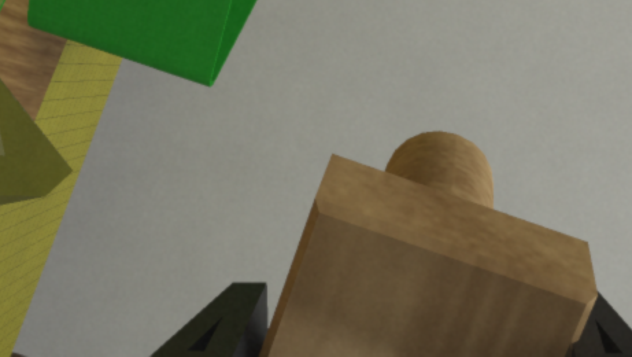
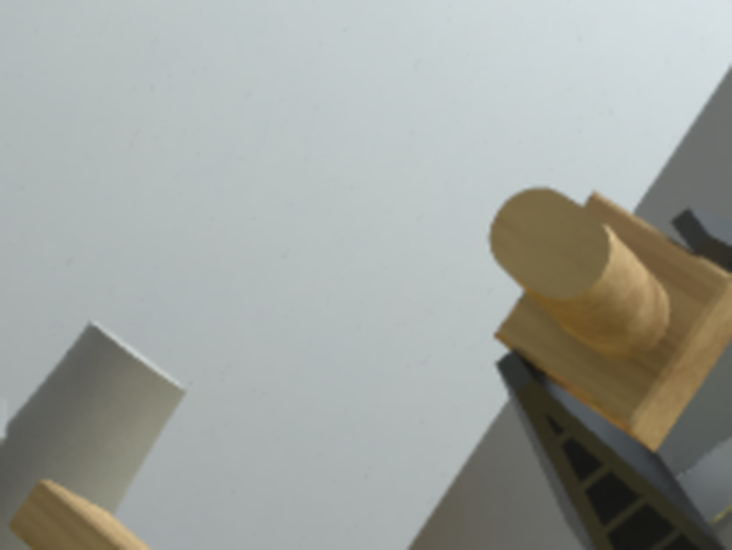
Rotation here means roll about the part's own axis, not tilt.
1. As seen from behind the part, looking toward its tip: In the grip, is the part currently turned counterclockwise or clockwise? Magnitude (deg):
clockwise, 19°
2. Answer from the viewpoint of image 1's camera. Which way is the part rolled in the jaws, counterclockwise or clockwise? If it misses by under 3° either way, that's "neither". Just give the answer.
clockwise
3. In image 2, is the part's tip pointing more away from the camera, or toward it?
toward
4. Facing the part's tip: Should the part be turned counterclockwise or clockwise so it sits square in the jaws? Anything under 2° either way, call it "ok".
clockwise
